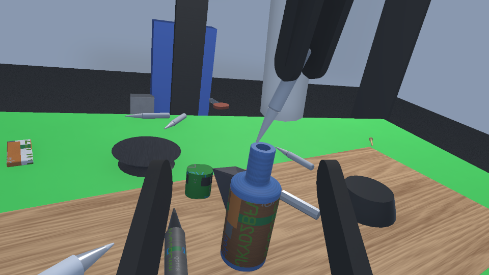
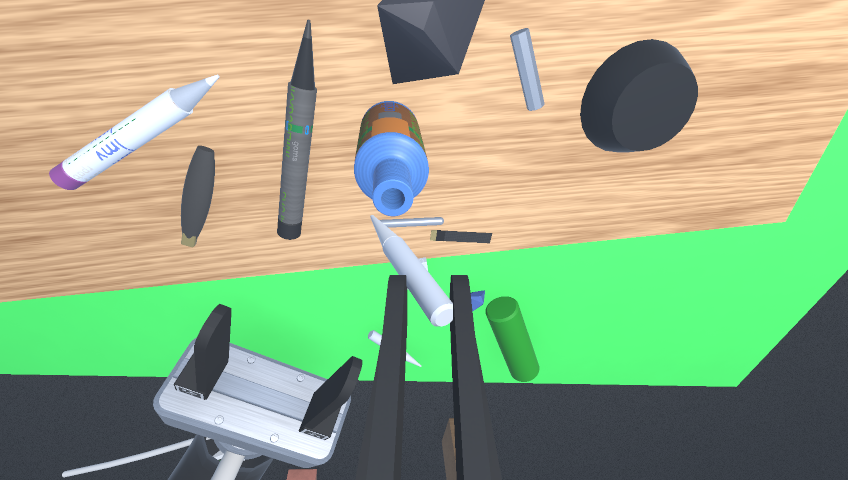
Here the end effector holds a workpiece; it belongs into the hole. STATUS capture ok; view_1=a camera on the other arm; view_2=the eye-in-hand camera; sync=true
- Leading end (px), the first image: x=256, y=142
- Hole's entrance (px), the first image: x=263, y=147
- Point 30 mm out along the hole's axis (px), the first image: x=271, y=101
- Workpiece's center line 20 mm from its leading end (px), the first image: x=272, y=112
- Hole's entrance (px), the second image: x=393, y=199
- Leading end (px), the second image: x=371, y=216
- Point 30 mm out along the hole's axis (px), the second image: x=394, y=239
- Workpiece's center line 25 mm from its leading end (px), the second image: x=395, y=249
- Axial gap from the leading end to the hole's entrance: 6.0 mm
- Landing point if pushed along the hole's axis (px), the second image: x=372, y=209
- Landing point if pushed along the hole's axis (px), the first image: x=255, y=151
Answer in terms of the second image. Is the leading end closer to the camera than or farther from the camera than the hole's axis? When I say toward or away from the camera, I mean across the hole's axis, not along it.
Farther
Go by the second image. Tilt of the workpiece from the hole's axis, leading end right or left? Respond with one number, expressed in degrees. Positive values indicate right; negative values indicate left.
-20.3
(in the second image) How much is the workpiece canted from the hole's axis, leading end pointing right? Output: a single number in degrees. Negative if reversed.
-20.3
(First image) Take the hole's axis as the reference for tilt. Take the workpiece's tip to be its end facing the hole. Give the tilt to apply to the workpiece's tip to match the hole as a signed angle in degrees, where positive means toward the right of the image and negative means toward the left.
+16.7°
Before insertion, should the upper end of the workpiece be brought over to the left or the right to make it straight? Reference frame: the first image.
left
